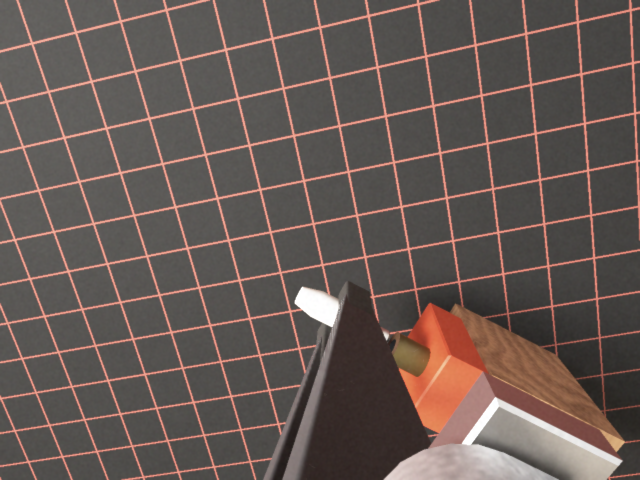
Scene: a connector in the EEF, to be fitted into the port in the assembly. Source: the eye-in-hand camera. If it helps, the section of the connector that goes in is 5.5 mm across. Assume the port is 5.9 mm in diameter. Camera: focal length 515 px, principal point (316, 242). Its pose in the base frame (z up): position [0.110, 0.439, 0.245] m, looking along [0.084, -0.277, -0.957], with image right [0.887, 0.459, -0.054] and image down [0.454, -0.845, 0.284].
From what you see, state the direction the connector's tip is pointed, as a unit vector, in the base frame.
[1.00, 0.00, 0.00]
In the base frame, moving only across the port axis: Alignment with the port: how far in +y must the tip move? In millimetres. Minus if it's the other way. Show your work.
Move down in the image ≈ 1.8 mm, along [0.00, -0.92, 0.38]
Move away from the camera ≈ -1.8 mm, along [0.00, -0.38, -0.92]
y: 1.8 × -0.92 + -1.8 × -0.38 = -1.0 mm
=> -1.0
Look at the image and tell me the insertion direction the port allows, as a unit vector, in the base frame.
[1.00, 0.00, 0.00]
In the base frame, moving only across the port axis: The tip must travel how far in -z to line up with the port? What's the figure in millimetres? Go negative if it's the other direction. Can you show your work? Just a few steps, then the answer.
Move down in the image ≈ 1.8 mm, along [0.00, -0.92, 0.38]
Move away from the camera ≈ -1.8 mm, along [0.00, -0.38, -0.92]
z: 1.8 × 0.38 + -1.8 × -0.92 = 2.3 mm
=> -2.3
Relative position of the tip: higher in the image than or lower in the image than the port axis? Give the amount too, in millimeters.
higher, 1.8 mm
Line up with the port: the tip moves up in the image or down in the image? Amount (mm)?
down, 1.8 mm
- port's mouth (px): (391, 347)
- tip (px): (387, 339)
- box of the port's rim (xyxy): [387, 339, 395, 354]
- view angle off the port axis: 73 degrees
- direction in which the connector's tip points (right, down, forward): [0.89, 0.45, 0.08]
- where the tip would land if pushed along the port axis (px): (392, 341)
